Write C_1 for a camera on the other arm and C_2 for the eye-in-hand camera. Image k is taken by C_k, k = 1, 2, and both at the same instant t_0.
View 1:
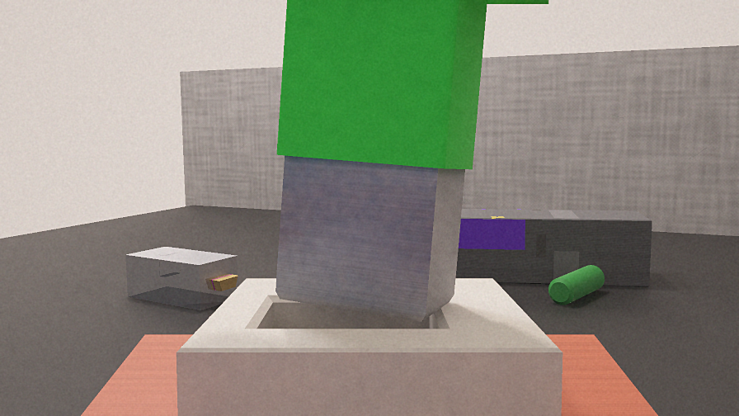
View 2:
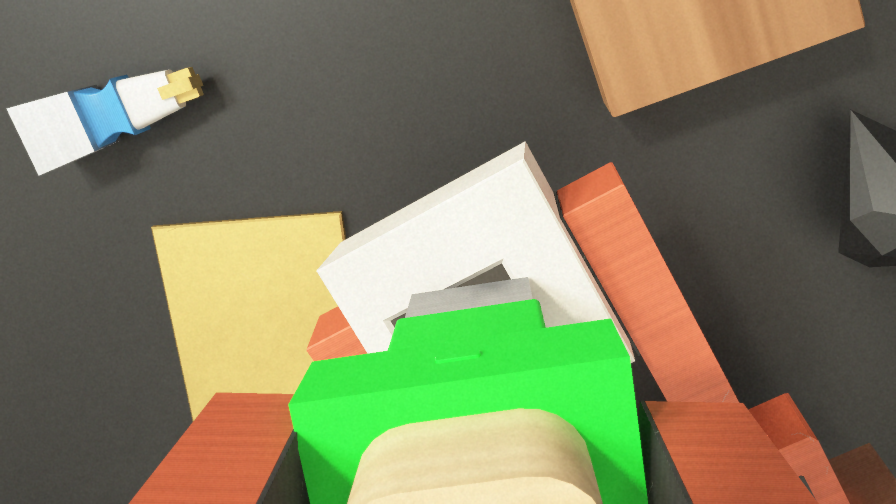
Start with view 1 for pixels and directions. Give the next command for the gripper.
Tilt the gripped part's rear end 4° left, pivoting on its leading end. Turn it 20° counterclockwise, as seen from its rear end. Shift the gripped part 2.7 mm left and 1.6 mm closer to the camera. Then slide it straight in.
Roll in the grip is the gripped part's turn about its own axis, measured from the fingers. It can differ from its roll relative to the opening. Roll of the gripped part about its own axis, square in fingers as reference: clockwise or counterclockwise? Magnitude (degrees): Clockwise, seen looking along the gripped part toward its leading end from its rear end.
Counterclockwise, 10°
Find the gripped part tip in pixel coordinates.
(367,300)
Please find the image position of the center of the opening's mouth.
(349,310)
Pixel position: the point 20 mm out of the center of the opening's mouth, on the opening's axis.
(349,176)
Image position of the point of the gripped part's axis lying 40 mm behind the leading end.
(388,33)
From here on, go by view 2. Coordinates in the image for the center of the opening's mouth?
(468,335)
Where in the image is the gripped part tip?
(476,324)
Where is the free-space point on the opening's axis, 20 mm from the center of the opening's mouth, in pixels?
(460,376)
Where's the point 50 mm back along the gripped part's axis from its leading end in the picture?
(474,435)
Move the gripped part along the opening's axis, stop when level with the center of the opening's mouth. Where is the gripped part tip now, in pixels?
(476,322)
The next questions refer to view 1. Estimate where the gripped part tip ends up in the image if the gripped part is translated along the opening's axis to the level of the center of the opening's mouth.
(367,307)
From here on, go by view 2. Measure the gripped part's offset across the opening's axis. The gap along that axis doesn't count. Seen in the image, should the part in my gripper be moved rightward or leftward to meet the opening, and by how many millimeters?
Leftward, 1.0 mm
